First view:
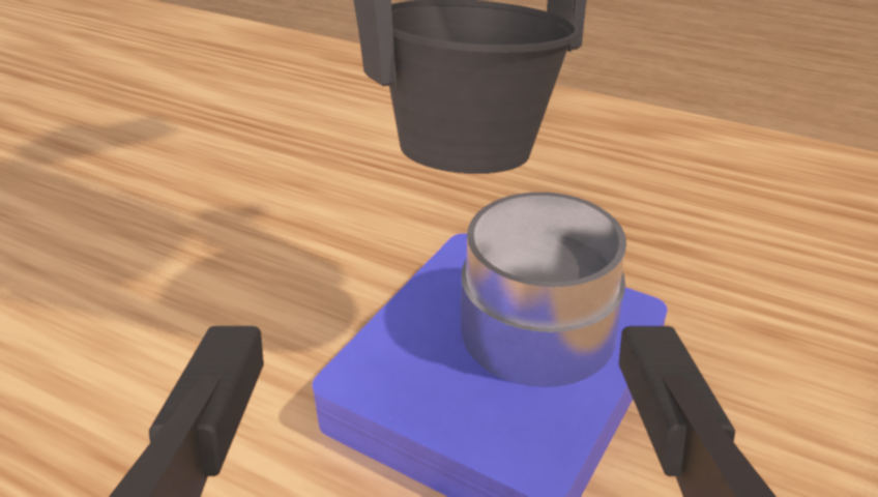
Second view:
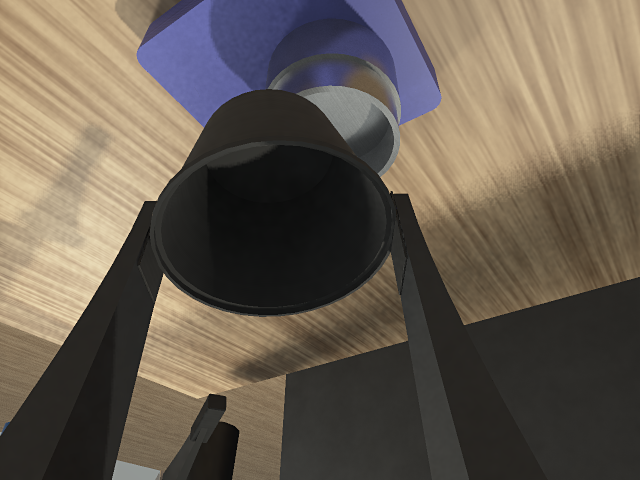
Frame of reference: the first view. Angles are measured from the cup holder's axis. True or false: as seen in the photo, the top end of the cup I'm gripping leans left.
False

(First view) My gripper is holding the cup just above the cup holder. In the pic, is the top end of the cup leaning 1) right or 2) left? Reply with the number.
1

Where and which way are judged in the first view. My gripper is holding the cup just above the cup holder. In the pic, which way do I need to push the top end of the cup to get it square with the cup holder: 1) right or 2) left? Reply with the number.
2

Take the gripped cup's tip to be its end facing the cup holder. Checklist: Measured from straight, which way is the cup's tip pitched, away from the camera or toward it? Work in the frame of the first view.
The tip is pitched 10° toward the camera.

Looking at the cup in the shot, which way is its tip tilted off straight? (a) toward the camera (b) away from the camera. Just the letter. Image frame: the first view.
a

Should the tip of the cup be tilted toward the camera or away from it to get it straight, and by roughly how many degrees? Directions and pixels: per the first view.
Away from the camera, 10°

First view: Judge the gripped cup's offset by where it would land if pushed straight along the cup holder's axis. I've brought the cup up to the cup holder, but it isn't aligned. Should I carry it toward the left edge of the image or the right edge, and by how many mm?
The right edge, 30.0 mm

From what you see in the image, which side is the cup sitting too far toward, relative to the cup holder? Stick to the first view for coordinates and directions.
The left

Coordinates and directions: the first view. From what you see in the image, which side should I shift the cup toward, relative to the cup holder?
The right

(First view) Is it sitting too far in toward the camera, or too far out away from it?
Too far out away from it

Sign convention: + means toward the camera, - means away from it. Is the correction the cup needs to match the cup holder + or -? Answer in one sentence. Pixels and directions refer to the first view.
The correction is +.

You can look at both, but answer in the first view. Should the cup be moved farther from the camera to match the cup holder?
No
